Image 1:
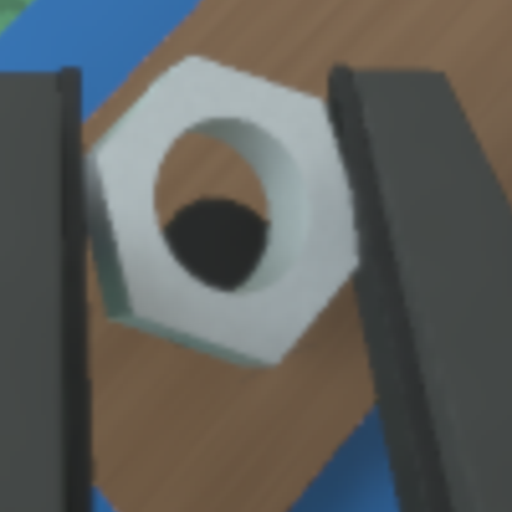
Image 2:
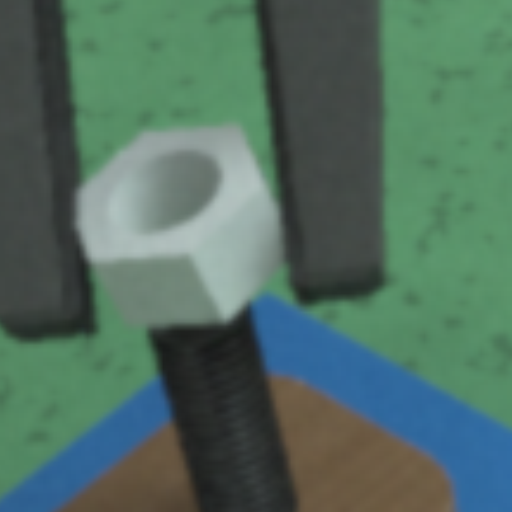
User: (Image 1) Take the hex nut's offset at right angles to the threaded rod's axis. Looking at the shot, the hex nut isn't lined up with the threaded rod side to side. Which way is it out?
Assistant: Left
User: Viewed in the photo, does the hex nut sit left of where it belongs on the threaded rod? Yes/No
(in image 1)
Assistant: Yes
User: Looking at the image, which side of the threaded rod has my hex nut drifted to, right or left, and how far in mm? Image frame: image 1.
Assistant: Left, 2 mm
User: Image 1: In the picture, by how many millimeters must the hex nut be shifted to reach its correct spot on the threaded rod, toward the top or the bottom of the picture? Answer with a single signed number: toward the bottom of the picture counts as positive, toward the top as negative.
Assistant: +3 mm
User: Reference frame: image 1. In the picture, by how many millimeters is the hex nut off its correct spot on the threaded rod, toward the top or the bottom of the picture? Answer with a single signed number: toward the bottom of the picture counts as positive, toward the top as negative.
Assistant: -3 mm
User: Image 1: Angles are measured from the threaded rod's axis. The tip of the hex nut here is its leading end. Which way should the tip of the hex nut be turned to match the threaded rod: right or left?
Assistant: Right
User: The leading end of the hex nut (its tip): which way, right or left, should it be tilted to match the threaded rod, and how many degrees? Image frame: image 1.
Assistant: Right, 11°
